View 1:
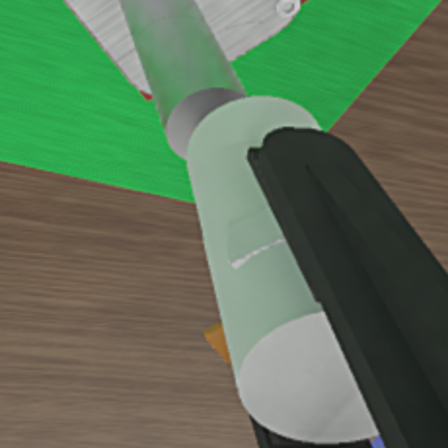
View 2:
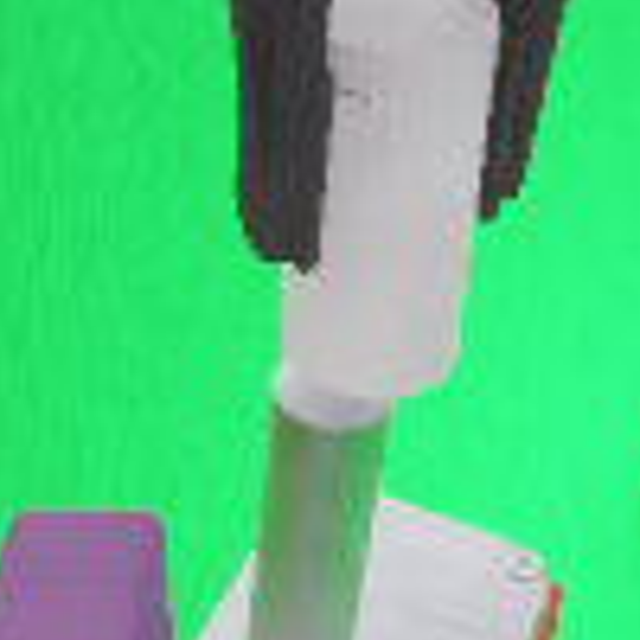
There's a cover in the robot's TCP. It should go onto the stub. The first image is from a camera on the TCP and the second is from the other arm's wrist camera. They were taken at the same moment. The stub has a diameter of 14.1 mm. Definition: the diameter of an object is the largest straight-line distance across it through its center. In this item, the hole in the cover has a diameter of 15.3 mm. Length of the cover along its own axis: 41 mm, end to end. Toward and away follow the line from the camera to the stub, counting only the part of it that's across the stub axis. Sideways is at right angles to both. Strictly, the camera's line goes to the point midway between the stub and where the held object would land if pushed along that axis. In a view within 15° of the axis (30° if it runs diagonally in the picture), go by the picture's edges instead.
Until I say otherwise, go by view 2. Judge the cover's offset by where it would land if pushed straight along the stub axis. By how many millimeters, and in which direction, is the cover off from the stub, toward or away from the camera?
2.3 mm toward the camera

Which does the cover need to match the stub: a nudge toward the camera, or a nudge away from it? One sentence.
It needs a nudge away from the camera.

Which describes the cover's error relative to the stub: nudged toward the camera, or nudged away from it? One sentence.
It's nudged toward the camera.

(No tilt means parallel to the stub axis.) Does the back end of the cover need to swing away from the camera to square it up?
No

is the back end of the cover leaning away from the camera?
yes

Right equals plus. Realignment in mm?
-3.3 mm

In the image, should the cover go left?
Yes

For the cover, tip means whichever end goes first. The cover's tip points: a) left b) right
b

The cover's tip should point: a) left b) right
a
